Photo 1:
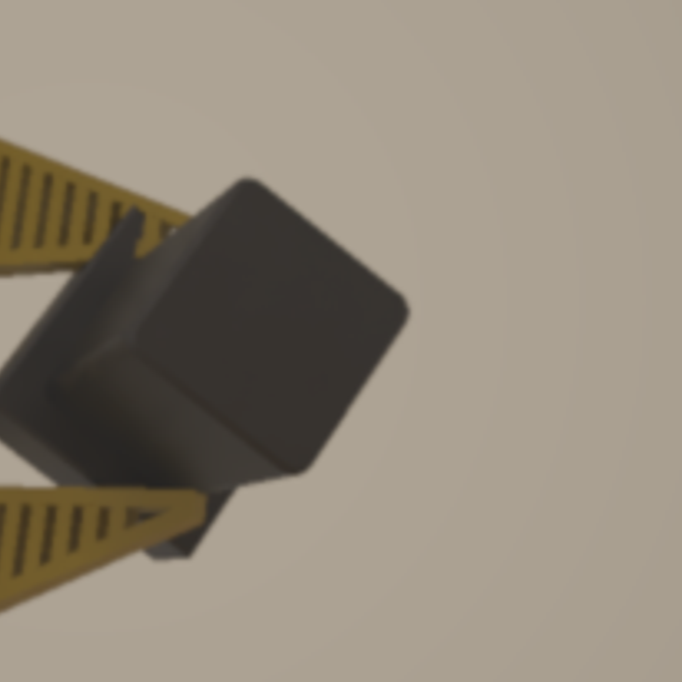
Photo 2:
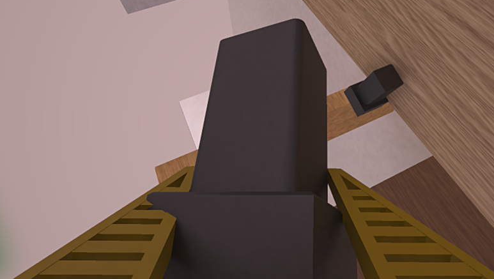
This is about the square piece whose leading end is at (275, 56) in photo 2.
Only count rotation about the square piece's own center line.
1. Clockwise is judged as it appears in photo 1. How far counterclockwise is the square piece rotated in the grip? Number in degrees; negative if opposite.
-28
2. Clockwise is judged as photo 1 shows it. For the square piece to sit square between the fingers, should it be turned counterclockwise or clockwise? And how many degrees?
28 degrees counterclockwise
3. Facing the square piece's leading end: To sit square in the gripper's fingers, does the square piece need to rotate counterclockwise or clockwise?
Counterclockwise
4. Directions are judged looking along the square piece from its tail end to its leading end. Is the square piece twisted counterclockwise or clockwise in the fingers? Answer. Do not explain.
Counterclockwise
